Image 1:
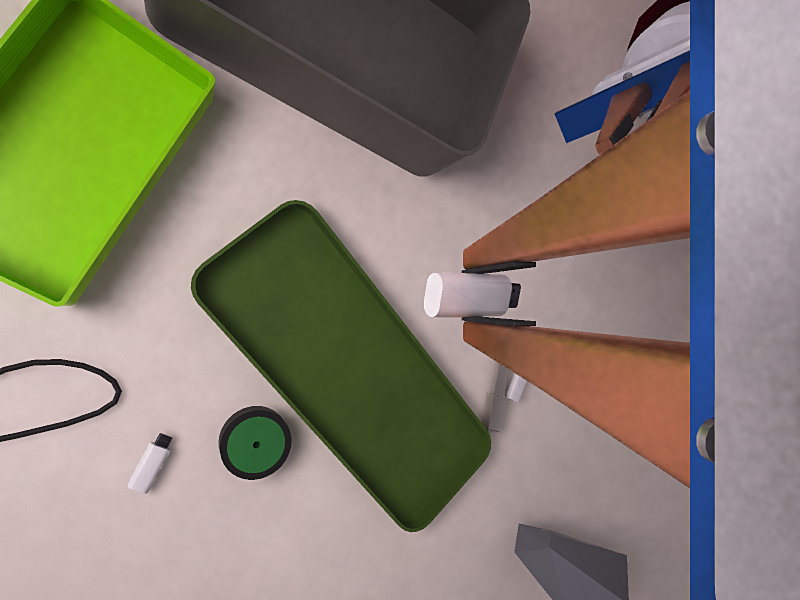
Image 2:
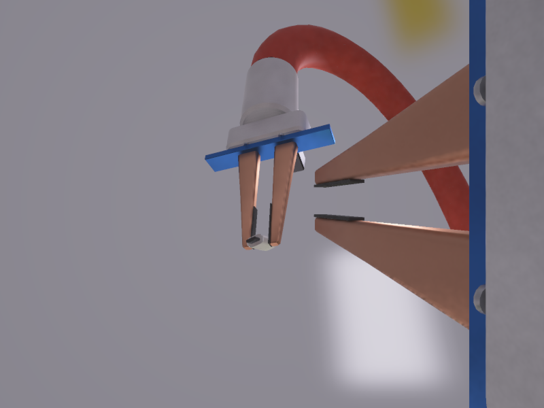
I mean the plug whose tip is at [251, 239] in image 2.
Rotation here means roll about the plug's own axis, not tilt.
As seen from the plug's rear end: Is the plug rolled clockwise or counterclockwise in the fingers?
clockwise

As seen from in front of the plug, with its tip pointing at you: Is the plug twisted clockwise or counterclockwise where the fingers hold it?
counterclockwise

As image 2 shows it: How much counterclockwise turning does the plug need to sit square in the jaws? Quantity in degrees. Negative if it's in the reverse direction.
-14
